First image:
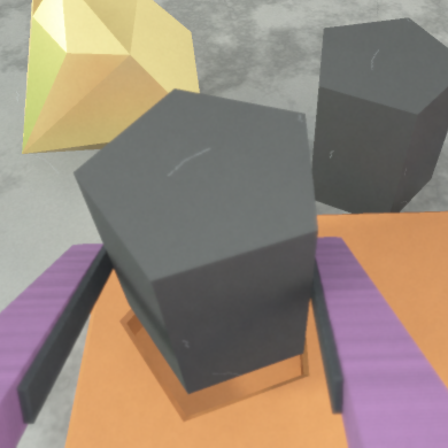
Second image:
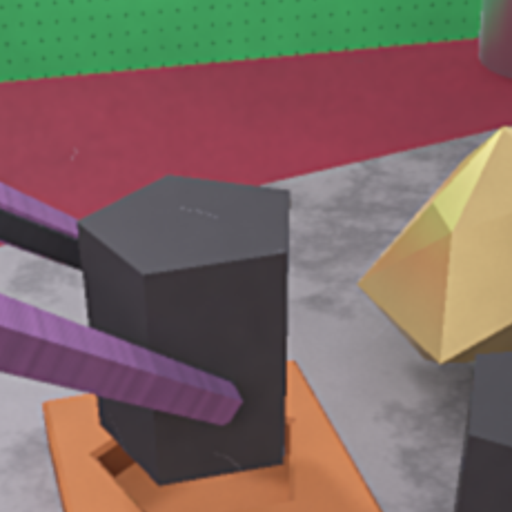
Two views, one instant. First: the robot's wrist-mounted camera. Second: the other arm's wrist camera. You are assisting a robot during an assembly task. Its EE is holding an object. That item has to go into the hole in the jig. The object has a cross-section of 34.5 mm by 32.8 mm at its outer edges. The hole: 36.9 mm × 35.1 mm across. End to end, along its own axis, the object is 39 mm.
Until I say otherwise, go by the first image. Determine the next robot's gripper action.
It's lined up and straight, so slide it straight in.
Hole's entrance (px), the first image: (221,318)
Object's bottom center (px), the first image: (223,301)
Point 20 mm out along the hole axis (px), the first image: (214,266)
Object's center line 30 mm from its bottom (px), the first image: (210,206)
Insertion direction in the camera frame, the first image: [0.01, 0.65, 0.76]
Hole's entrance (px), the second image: (201,455)
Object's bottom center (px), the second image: (201,426)
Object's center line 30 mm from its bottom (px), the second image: (194,271)
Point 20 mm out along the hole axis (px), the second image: (197,361)
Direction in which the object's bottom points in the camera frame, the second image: [0.06, 0.77, 0.64]
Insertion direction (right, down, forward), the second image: [0.06, 0.77, 0.64]
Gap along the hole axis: 7.1 mm
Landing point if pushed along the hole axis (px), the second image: (202,458)
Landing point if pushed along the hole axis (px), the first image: (225,318)
